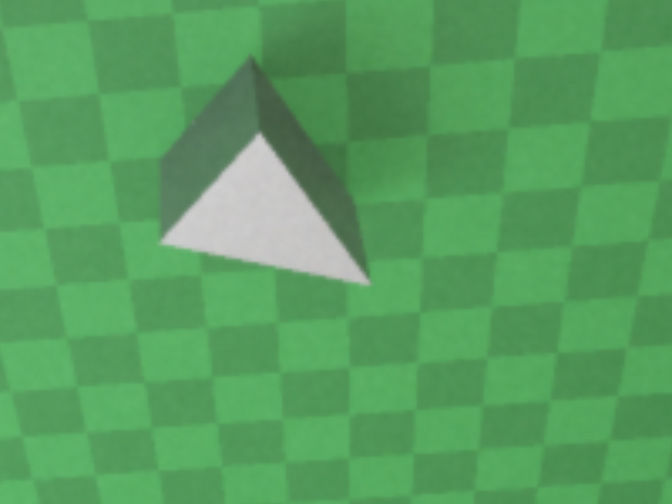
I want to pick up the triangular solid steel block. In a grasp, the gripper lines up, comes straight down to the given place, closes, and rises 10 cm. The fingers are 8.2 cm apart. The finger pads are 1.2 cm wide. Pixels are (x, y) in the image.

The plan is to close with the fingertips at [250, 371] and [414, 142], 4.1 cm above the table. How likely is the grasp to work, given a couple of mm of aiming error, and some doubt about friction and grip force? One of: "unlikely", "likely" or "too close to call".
unlikely
